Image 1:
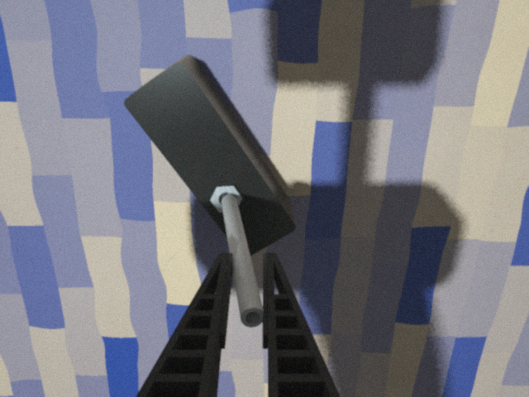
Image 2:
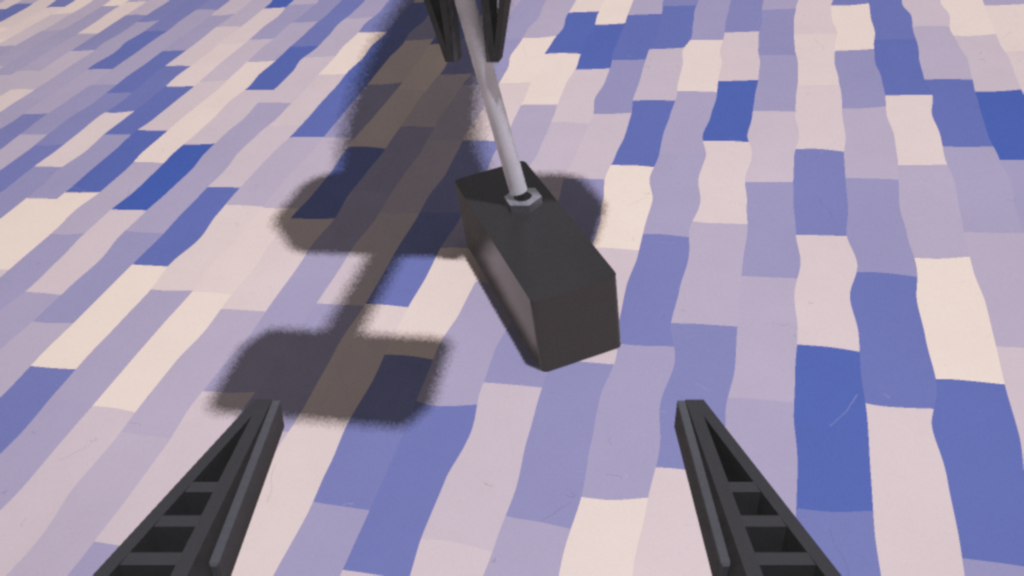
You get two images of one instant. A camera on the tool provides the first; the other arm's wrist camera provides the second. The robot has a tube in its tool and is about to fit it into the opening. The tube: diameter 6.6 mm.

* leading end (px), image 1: (229, 201)
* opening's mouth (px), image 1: (226, 199)
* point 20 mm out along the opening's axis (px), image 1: (224, 219)
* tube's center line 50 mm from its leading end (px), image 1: (241, 260)
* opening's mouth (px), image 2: (522, 196)
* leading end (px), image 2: (518, 190)
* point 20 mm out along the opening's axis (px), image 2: (515, 148)
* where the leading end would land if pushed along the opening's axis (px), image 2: (519, 196)
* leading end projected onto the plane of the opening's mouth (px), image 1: (229, 199)
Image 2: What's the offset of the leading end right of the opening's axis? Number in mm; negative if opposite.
-1
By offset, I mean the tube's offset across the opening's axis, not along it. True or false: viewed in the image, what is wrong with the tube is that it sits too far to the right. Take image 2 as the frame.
False
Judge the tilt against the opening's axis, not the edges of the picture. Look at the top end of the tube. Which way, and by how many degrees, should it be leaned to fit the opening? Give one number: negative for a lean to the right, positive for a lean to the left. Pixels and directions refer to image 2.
-6.5°
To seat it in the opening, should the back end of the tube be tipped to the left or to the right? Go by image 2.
right
